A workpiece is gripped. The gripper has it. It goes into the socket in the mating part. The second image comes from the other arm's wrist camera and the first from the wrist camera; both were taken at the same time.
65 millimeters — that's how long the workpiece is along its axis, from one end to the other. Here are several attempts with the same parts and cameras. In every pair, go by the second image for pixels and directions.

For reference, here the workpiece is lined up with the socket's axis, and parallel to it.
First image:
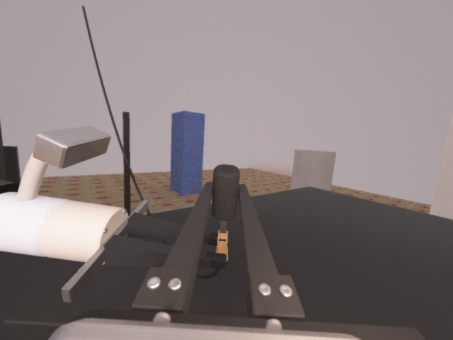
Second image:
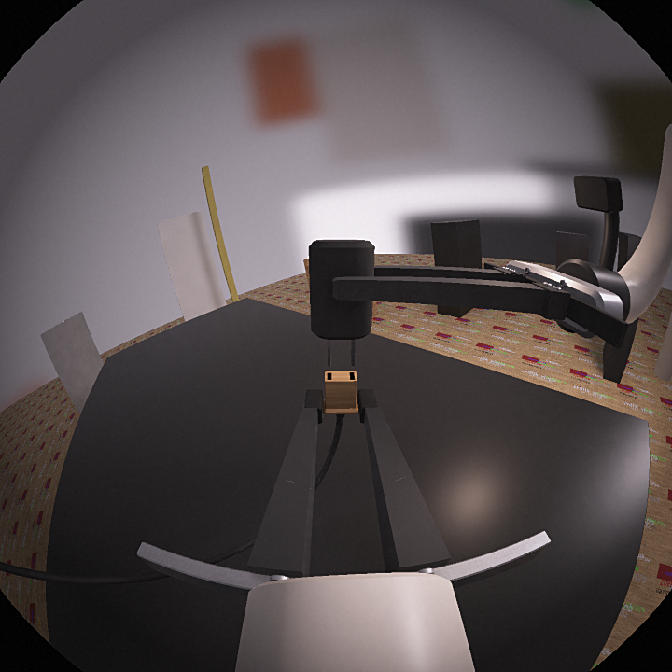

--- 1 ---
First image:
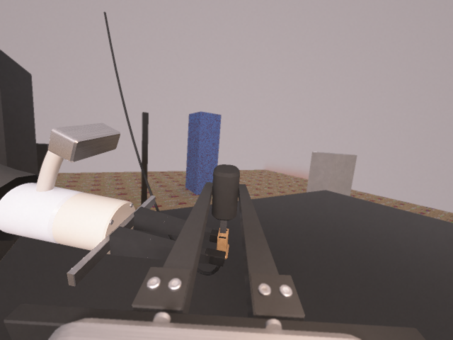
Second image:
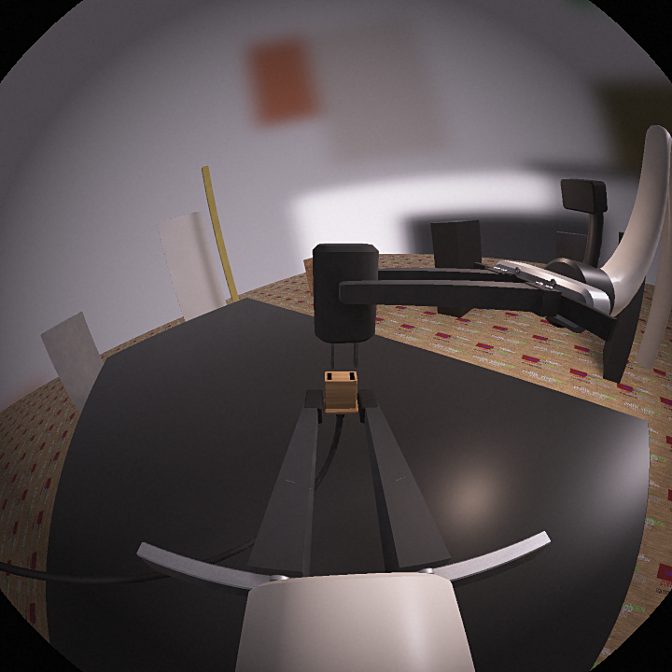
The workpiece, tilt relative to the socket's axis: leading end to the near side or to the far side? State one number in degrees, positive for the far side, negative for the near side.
0
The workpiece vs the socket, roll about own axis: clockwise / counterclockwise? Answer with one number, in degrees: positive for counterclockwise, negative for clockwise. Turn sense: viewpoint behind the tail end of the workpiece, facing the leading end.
5
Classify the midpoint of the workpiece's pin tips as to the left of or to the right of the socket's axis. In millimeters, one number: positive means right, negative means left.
1.7
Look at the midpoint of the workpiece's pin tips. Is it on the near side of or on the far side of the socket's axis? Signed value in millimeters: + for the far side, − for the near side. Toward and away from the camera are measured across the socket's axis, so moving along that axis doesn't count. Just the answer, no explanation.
-0.1
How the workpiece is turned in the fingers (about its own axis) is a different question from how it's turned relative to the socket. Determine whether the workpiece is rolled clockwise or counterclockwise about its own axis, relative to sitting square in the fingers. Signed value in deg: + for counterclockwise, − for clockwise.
0
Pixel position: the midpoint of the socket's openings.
[340, 376]

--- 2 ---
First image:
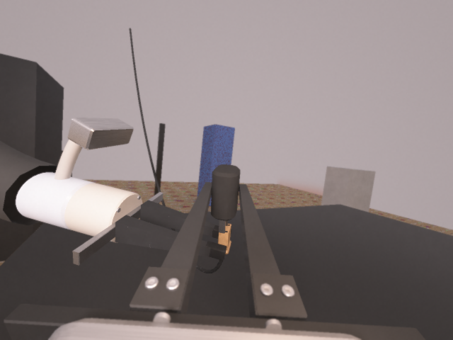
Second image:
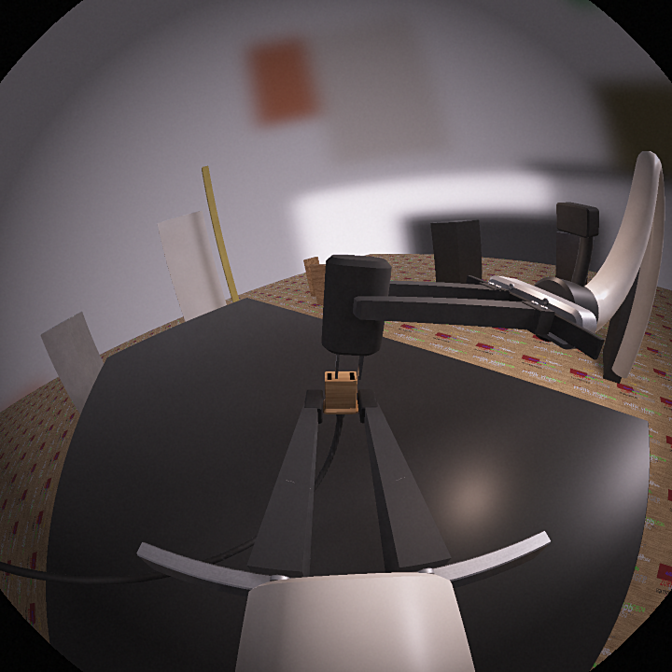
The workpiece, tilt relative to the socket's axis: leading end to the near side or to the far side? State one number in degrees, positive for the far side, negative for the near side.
0
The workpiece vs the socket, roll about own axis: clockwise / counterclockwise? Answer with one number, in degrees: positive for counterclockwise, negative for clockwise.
-1
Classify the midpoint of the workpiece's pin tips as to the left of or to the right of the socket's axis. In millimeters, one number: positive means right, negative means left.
3.8
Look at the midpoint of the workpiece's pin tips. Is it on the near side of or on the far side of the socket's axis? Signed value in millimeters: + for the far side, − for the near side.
-1.3
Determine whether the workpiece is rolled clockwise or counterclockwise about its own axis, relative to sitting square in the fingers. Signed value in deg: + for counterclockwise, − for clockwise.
-10
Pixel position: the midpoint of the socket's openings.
[340, 376]
